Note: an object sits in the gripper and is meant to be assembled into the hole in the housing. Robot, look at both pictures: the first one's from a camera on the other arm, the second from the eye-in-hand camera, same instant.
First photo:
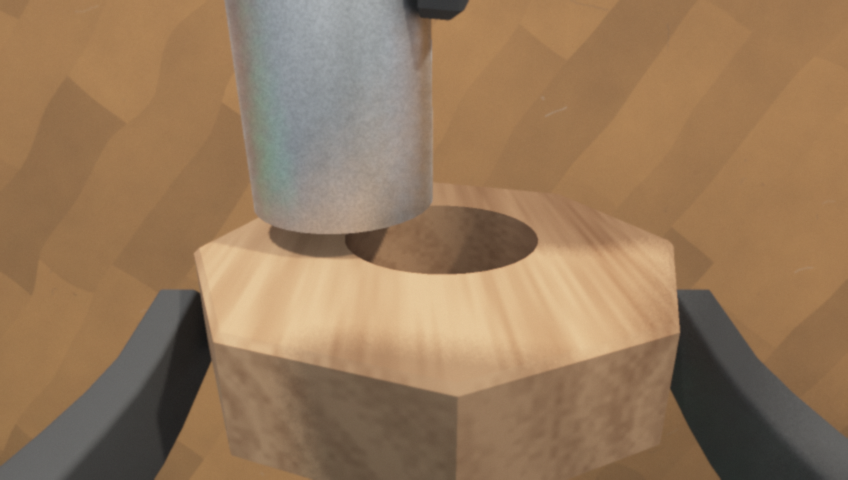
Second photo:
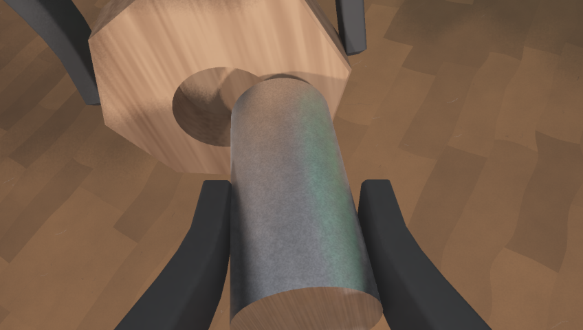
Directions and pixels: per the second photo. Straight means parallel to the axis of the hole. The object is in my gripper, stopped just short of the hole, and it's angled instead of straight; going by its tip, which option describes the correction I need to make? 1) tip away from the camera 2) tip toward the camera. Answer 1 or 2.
2

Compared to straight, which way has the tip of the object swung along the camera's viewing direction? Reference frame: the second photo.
Away from the camera

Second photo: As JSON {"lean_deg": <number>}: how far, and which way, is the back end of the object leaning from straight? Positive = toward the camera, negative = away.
{"lean_deg": 3}

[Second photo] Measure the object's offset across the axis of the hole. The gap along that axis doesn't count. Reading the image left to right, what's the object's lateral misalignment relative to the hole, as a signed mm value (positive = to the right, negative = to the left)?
+17 mm

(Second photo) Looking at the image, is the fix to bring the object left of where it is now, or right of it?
The fix is to bring it left.
